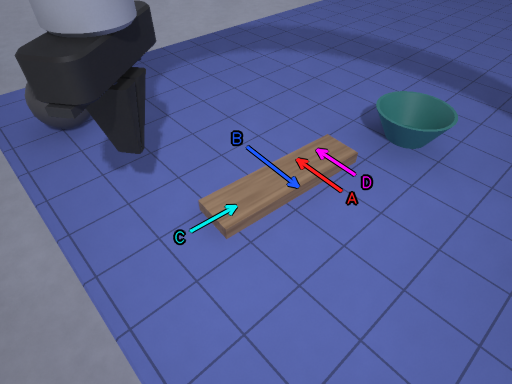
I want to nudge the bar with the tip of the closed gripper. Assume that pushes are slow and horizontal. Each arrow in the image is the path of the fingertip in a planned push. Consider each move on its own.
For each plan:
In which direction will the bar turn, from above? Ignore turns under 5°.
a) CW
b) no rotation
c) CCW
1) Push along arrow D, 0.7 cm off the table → c
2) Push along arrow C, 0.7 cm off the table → b
